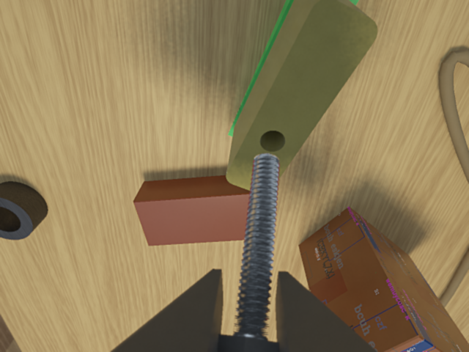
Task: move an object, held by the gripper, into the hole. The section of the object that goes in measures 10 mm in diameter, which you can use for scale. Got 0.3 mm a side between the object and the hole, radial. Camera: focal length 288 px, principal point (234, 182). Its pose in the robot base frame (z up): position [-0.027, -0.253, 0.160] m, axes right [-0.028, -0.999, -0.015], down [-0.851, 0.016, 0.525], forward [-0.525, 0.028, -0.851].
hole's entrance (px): (272, 141)
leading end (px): (266, 160)
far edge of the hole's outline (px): (272, 151)
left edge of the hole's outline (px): (259, 141)
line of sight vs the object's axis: 54.3 degrees
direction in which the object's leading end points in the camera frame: [0.13, -0.85, 0.51]
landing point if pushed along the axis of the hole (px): (266, 135)

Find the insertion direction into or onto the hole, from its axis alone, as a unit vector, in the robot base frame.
[0.16, -0.07, -0.98]

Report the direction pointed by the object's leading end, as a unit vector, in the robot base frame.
[0.45, -0.13, -0.88]

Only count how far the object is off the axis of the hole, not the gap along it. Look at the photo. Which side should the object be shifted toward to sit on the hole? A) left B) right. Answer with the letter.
B

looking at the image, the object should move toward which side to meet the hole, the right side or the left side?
the right side

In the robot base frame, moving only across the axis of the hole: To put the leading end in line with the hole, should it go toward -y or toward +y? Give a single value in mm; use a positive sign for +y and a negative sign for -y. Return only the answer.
-2.6

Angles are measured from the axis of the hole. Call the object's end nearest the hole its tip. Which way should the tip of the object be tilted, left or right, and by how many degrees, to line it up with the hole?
Left, 4.7 degrees

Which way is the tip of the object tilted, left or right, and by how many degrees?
Right, 4.7 degrees

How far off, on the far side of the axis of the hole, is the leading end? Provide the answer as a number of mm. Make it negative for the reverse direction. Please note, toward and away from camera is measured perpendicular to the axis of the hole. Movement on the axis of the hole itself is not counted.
-3.1

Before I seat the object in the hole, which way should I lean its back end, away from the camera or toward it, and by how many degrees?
Toward the camera, by 17.5 degrees.

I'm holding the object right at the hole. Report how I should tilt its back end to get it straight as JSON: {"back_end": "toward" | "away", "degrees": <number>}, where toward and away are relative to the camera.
{"back_end": "toward", "degrees": 17.5}
